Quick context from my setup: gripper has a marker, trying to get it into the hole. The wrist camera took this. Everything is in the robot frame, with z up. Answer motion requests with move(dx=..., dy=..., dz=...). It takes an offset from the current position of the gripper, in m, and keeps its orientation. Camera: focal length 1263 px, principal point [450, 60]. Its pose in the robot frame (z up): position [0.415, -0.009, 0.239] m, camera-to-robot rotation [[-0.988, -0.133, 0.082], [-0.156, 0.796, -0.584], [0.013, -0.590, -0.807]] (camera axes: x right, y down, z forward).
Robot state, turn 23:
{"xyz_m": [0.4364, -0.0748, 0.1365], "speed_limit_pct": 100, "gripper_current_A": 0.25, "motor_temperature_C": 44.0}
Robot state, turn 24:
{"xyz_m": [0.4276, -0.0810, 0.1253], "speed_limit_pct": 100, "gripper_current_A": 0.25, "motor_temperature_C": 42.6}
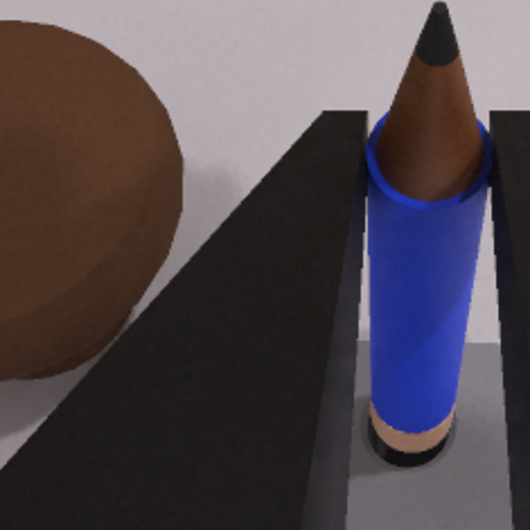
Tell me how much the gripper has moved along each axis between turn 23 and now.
[-0.0088, -0.0062, -0.0112]
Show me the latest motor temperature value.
42.6 C
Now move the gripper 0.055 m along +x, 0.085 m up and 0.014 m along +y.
move(dx=0.0550, dy=0.0140, dz=0.0850)
